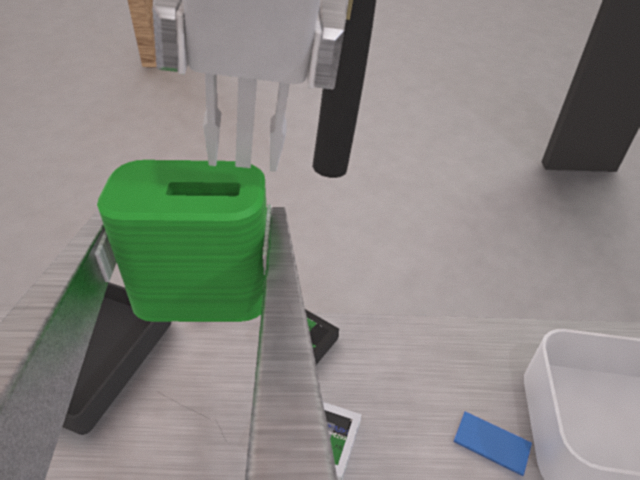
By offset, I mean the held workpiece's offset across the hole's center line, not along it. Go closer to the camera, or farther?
Farther.
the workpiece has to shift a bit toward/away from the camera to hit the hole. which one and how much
away, 2.7 mm
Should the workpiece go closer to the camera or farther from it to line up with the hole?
Farther
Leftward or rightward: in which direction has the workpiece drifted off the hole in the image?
Rightward
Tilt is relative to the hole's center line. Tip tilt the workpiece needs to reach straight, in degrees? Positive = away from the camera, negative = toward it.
-19°
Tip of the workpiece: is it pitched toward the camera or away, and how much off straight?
Away, 19°
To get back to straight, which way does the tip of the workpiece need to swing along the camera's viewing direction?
Toward the camera
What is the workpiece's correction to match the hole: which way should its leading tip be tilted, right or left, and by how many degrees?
Right, 4 degrees
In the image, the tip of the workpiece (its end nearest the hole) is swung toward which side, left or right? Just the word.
left
